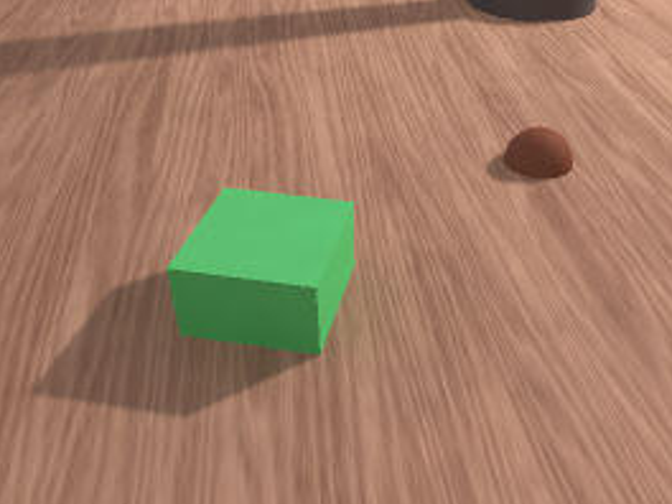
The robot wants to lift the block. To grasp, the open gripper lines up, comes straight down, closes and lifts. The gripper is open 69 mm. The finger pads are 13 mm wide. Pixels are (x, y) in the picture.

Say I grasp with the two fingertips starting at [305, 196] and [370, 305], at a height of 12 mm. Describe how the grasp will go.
It slips out as the fingers close.
